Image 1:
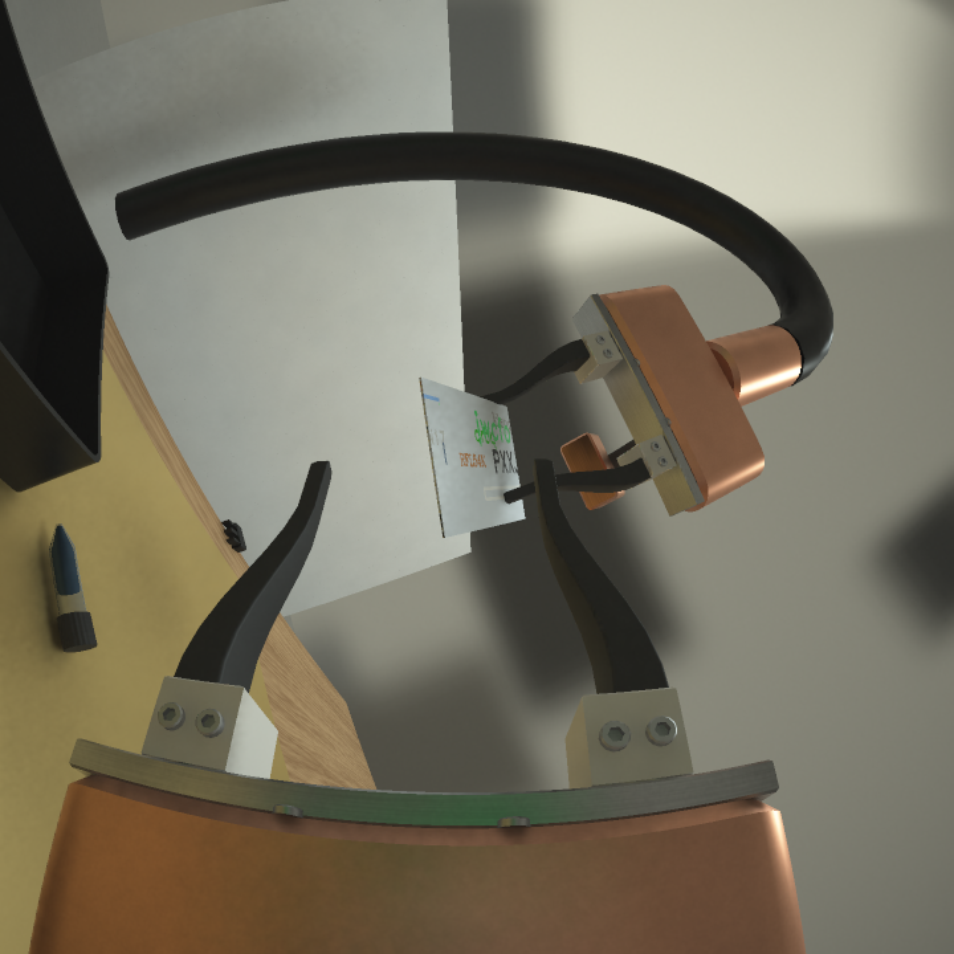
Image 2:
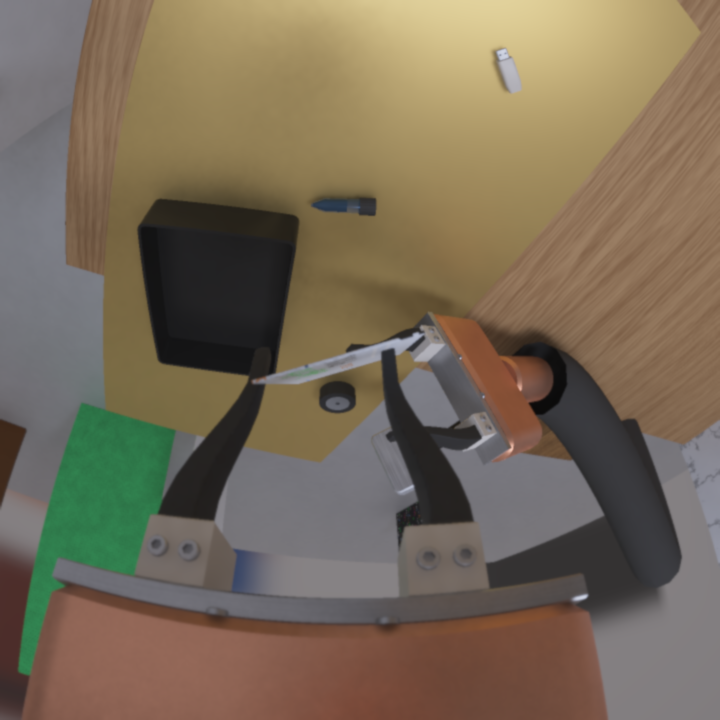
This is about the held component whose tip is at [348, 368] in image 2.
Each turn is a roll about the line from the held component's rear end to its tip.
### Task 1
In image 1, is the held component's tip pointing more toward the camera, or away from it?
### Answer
toward
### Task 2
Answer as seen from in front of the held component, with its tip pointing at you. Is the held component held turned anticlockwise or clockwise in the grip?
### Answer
clockwise
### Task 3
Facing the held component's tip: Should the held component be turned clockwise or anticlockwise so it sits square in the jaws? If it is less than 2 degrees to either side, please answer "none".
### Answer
anticlockwise
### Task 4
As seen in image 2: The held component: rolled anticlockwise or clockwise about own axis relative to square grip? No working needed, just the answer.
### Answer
anticlockwise
